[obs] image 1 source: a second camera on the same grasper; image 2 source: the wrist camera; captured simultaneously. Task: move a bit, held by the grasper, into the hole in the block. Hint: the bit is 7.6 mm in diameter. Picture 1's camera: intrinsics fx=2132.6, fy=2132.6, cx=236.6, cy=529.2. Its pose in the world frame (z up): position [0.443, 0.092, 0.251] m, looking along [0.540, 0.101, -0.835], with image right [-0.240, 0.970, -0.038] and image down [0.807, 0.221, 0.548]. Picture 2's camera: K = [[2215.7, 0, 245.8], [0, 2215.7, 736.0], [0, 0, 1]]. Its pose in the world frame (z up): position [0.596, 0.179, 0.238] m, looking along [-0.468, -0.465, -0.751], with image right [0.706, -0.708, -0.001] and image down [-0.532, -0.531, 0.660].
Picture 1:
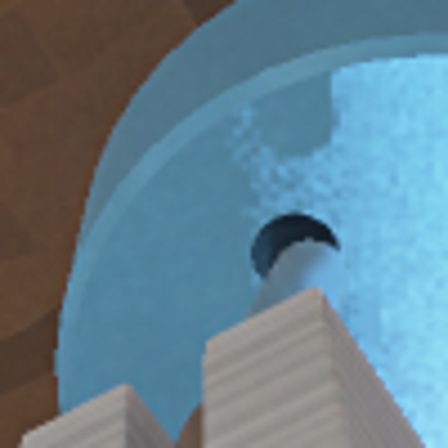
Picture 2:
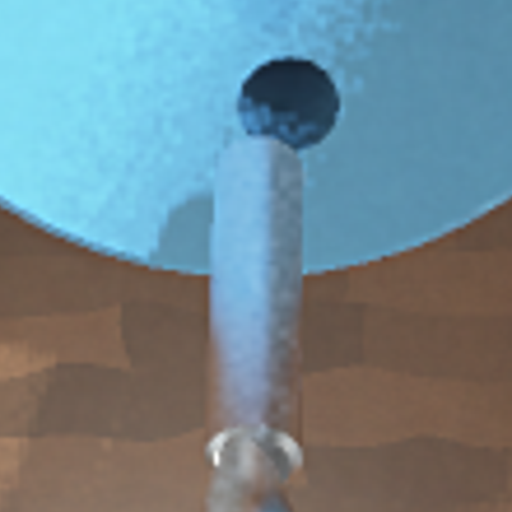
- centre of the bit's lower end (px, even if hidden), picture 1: (311, 277)
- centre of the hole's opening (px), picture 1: (295, 254)
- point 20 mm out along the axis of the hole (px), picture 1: (292, 347)
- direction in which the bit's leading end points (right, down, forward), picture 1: [0.15, -0.35, 0.93]
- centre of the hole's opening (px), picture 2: (288, 105)
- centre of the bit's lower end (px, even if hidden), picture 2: (259, 166)
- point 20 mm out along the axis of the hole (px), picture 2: (291, 213)
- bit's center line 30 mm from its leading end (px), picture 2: (253, 425)
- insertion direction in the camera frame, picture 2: [0.00, -0.66, 0.75]
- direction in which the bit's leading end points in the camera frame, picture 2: [0.02, -0.82, 0.57]
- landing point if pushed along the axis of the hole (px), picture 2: (259, 115)
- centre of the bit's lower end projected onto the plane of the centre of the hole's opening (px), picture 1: (312, 234)
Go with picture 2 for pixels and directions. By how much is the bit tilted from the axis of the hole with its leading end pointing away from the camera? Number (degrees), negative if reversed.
-14
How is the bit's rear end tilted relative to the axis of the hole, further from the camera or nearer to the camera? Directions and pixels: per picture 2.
further
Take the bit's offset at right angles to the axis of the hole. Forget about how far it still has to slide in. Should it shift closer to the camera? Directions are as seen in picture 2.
Yes
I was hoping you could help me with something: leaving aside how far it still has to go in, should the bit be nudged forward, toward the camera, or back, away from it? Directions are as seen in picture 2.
forward
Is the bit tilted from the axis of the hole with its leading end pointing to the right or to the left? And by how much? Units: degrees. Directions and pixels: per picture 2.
right, 1 degree
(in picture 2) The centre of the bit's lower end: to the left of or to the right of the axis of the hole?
left
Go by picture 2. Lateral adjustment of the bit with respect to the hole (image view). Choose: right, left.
Right
